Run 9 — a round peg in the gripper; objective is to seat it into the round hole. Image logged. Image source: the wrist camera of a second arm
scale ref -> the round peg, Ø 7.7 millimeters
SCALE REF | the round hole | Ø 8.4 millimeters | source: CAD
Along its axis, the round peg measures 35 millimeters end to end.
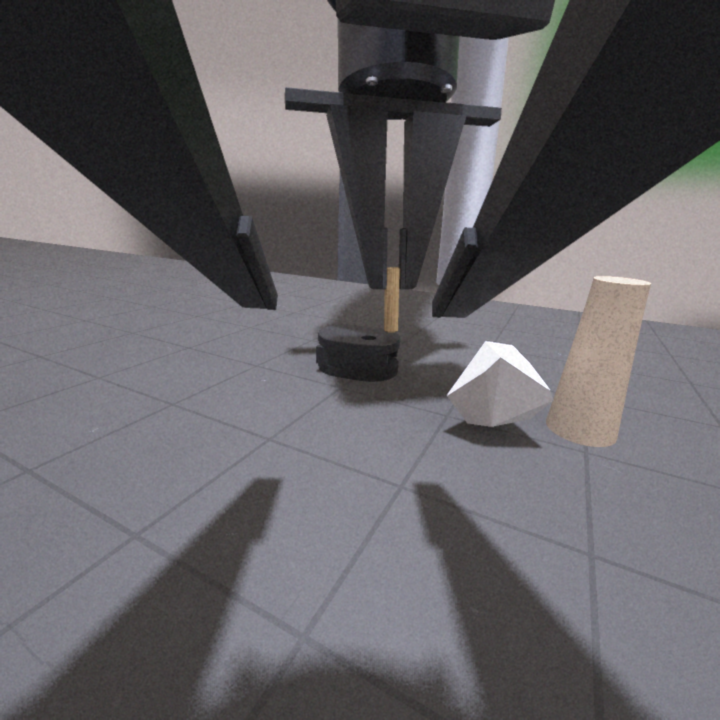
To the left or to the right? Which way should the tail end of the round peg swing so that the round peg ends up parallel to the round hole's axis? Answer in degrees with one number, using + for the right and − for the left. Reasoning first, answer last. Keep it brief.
Tip at (390, 331)
30 mm back along its center line: (392, 276)
If it were straight, that would be at (394, 277)
The difference has a component of 2.4 px to the left
At about 1.87 px/mm, that's 2.4 / 1.87 = 1.3 mm
Its tail end leans asin(1.3 / 30) = 2° that way, so its tip points to the right
Answer: 2
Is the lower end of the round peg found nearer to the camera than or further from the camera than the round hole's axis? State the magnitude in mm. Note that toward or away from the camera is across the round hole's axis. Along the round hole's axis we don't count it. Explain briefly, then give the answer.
Tip at (390, 331), round hole at (368, 337)
Gap along the axis ≈ 2.7 mm
Pushed straight in, it lands at (390, 336)
Its miss has a component of 3.0 px further from the camera
Scale that way ≈ 0.54 px/mm
Offset = 3.0 / 0.54 = 5.6 mm
Answer: 5.6 mm further
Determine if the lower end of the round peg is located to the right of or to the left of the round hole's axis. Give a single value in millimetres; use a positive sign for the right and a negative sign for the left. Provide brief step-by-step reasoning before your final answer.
Tip at (390, 331), round hole at (368, 337)
Gap along the axis ≈ 2.7 mm
Pushed straight in, it lands at (390, 336)
Its miss has a component of 21.7 px to the right
Scale that way ≈ 1.8 px/mm
Offset = 21.7 / 1.8 = 12.1 mm
Answer: 12.1
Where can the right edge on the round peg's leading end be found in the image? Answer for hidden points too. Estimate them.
(396, 331)
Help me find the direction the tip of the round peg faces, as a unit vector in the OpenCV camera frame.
[0.00, 0.97, 0.23]
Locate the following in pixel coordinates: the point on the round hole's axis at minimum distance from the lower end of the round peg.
(368, 333)
